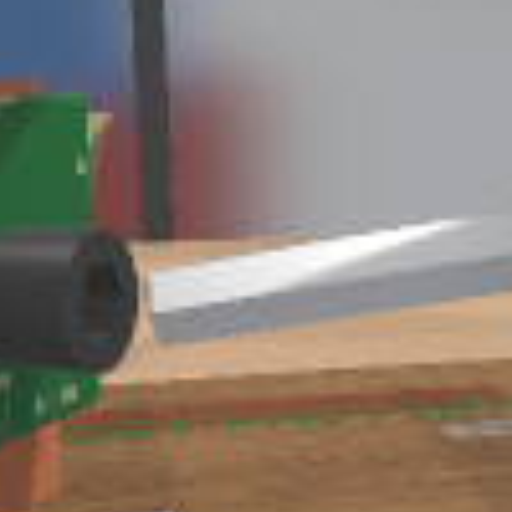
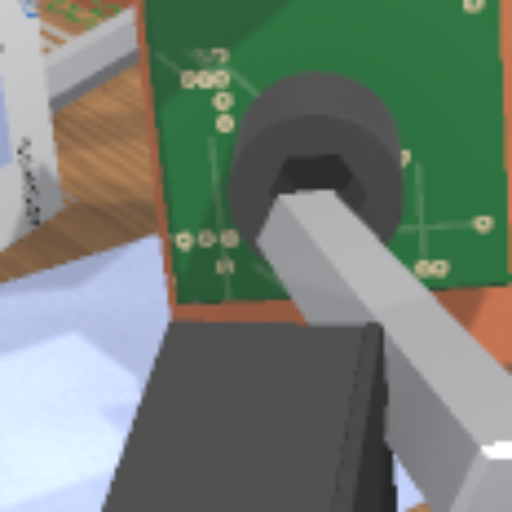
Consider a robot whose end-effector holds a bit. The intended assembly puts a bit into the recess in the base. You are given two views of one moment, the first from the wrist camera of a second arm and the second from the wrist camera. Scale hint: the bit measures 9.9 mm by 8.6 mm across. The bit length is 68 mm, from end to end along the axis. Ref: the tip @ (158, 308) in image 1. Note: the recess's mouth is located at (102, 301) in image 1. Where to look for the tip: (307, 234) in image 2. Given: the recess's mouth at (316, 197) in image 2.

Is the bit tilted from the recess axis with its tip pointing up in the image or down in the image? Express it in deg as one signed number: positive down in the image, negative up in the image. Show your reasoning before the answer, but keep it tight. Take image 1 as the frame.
Tip at (158, 308)
30 mm back along its center line: (414, 264)
If it were straight, that would be at (408, 322)
The difference has a component of 59.2 px up in the image
At about 9.26 px/mm, that's 59.2 / 9.26 = 6.4 mm
Its rear end leans asin(6.4 / 30) = 12° that way, so its tip points down in the image
Answer: 12

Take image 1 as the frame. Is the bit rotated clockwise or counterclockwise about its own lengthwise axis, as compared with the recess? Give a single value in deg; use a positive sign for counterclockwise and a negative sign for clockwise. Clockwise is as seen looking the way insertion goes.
-1

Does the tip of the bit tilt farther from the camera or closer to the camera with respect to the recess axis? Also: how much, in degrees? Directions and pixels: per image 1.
10° closer
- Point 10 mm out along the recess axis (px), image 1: (176, 305)
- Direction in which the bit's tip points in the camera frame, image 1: [-0.94, 0.13, 0.33]
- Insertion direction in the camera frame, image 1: [-0.88, -0.10, 0.47]
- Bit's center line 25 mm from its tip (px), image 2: (364, 307)
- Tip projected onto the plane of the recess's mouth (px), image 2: (308, 201)
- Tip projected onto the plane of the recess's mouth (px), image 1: (99, 305)
